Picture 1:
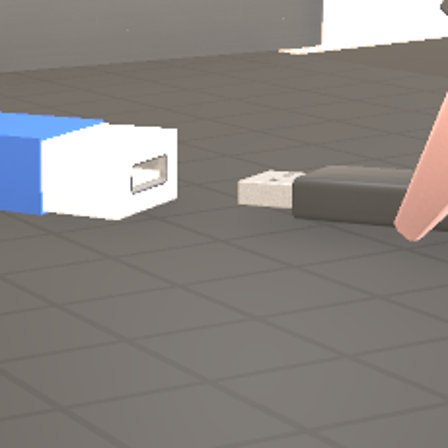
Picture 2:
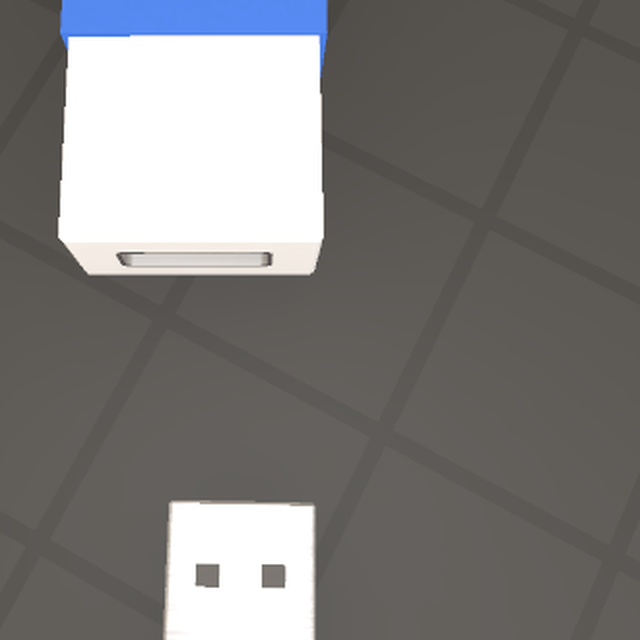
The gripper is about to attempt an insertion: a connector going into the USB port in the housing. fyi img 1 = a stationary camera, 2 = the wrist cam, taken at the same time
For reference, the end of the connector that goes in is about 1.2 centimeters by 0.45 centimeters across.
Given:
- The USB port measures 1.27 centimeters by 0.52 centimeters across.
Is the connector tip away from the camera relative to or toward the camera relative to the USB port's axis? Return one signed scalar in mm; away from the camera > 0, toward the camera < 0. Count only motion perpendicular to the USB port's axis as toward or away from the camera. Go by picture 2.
1.4

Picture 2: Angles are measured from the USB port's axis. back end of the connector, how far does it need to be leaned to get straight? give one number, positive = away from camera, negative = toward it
+2°

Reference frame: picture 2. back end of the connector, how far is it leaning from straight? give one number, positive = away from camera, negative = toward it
-2°

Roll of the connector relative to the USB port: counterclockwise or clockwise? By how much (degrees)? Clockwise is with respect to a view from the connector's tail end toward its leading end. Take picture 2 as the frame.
Clockwise, 1°

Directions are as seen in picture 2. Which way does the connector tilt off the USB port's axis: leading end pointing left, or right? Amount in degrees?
Right, 1°
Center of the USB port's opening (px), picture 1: (149, 174)
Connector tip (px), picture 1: (253, 187)
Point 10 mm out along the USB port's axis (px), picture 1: (194, 178)
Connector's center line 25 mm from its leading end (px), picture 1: (377, 196)
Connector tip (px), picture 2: (242, 502)
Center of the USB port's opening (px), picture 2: (195, 259)
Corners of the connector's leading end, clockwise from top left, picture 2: (168, 499), (315, 503), (312, 504), (172, 501)
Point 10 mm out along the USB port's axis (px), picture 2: (193, 374)
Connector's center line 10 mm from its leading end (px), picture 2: (239, 631)
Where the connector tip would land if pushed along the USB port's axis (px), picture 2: (242, 262)
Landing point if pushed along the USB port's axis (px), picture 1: (160, 178)
